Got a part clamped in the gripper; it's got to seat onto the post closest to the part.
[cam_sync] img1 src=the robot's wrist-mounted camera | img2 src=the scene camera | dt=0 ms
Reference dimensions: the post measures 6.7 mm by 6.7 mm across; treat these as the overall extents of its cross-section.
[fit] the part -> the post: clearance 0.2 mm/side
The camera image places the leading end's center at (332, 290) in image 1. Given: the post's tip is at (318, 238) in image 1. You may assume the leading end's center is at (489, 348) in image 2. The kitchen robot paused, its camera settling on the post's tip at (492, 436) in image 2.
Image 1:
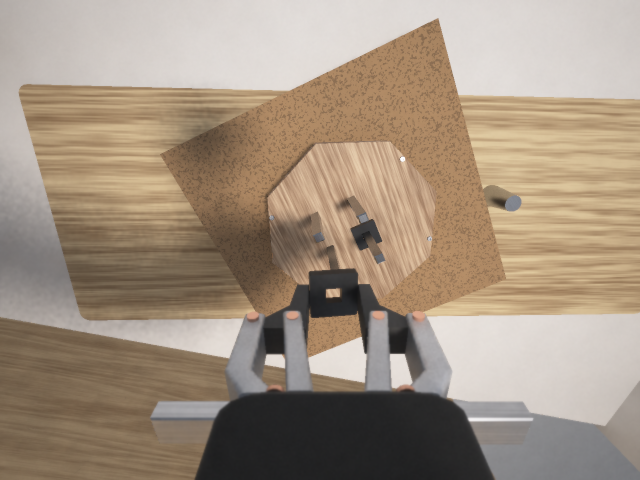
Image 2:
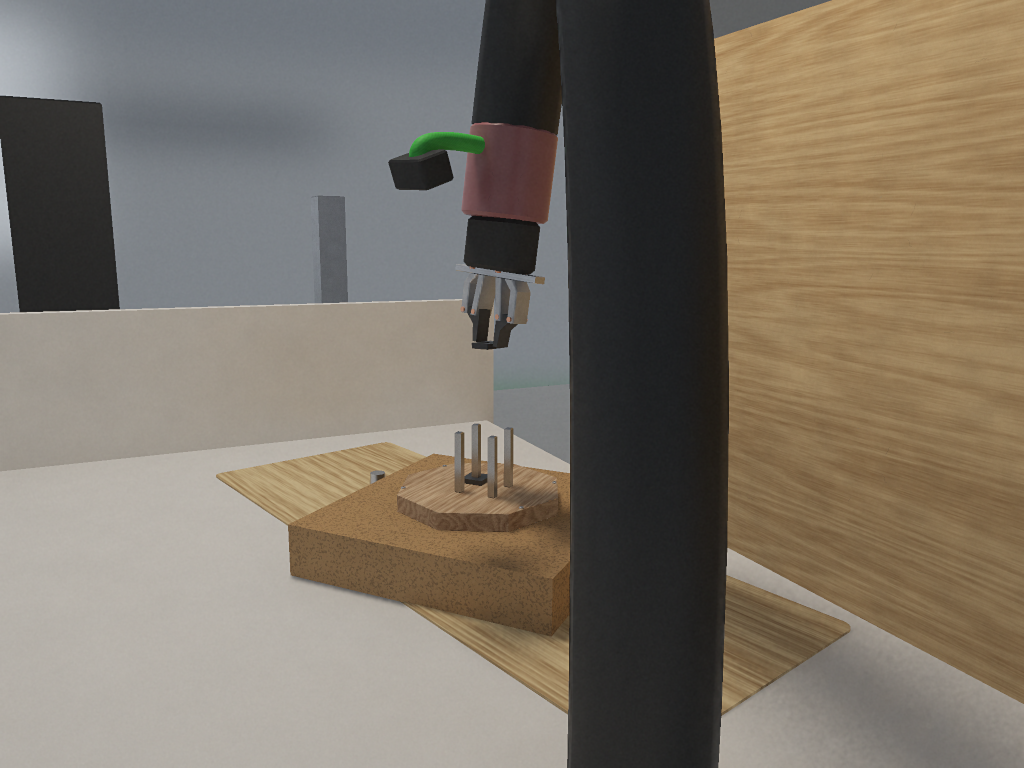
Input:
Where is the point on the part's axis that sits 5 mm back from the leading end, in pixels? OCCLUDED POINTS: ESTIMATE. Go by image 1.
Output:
(334, 295)
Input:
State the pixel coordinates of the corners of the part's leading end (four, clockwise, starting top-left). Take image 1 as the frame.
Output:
(308, 270), (355, 267), (354, 309), (309, 312)
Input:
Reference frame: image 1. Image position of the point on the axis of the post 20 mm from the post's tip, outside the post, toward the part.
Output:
(320, 248)
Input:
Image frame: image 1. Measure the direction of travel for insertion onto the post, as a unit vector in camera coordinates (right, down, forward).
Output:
[-0.05, -0.34, 0.94]
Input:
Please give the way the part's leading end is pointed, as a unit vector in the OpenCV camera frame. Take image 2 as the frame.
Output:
[0.04, 0.99, 0.15]
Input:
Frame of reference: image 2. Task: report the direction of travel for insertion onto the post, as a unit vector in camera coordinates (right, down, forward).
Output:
[-0.01, 0.98, 0.19]
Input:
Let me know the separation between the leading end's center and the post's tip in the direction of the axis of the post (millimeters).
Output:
80 mm
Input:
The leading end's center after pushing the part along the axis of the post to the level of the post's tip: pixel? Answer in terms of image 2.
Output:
(488, 436)
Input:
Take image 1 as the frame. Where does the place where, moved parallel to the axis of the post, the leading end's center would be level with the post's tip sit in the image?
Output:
(322, 234)
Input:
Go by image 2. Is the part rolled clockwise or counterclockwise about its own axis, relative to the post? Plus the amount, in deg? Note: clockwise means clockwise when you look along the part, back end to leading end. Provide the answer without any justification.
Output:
Clockwise, 23.0°
